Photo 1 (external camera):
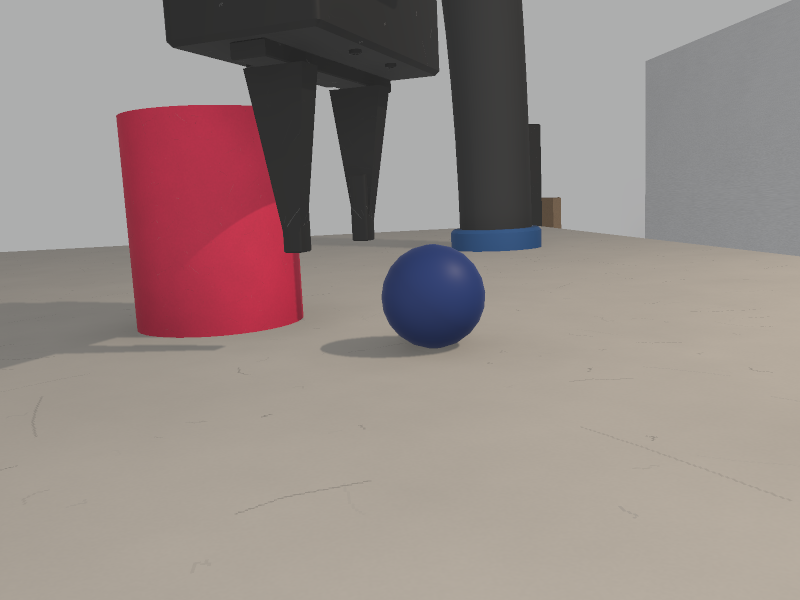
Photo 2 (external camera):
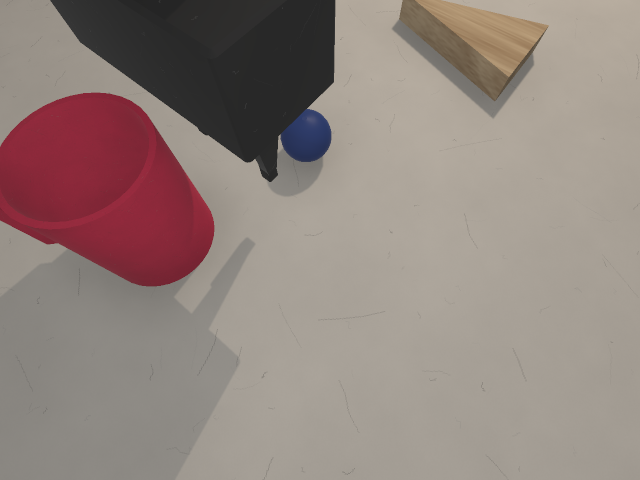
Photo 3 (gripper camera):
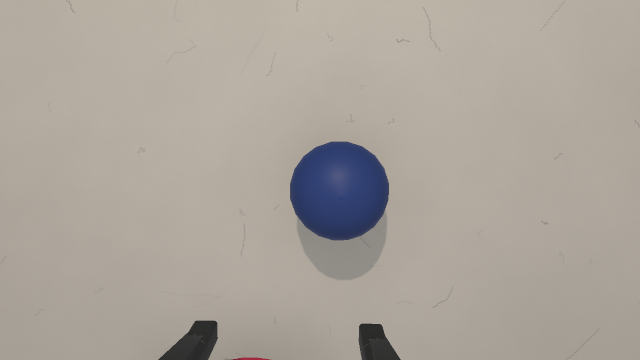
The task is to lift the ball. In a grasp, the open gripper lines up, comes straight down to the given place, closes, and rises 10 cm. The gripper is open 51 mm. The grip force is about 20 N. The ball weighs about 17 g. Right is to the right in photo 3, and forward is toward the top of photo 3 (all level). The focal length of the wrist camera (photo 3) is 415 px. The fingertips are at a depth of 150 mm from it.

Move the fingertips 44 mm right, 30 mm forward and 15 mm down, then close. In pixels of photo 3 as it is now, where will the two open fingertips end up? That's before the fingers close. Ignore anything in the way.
(337, 237) and (468, 240)

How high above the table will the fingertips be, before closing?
22 mm

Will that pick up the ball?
No.

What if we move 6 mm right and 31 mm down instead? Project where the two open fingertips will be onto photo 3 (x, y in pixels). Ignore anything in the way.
(248, 294) and (365, 296)
